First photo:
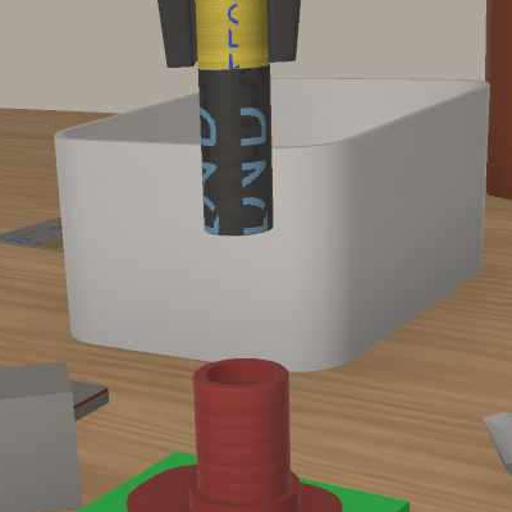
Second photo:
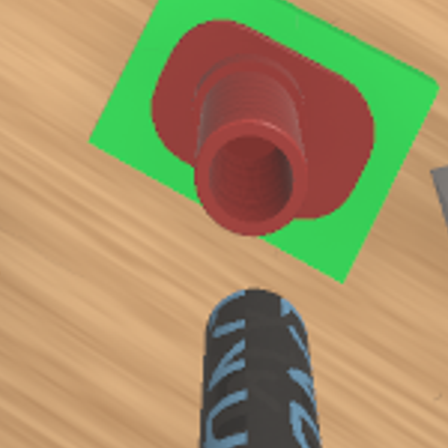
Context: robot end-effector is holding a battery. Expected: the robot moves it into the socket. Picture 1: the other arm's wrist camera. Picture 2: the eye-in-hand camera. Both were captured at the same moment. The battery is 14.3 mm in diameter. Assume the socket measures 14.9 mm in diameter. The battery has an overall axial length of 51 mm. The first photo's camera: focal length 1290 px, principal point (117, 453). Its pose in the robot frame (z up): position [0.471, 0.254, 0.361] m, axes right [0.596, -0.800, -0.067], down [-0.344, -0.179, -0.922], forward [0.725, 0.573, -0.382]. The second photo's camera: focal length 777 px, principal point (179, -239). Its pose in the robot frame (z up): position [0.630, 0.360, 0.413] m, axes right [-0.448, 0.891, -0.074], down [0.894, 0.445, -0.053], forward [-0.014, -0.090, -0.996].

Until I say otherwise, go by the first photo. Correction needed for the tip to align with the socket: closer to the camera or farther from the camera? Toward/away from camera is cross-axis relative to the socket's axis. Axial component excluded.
Closer
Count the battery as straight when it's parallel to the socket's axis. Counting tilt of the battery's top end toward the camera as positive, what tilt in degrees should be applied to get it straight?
2°
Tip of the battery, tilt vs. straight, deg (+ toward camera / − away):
2°
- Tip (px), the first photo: (238, 229)
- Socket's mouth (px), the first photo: (240, 372)
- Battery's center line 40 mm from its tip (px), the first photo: (232, 27)
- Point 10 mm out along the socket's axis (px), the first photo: (239, 327)
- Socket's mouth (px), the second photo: (250, 179)
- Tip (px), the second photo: (256, 338)
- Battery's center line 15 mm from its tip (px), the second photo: (259, 429)
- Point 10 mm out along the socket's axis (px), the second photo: (251, 208)
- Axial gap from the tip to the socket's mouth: 28.5 mm
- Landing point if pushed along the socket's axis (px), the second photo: (252, 227)
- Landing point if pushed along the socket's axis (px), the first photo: (242, 360)
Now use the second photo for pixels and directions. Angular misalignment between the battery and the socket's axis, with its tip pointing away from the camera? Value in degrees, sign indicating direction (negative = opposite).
-2
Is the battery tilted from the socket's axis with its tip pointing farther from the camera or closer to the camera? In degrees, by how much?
Closer, 2°
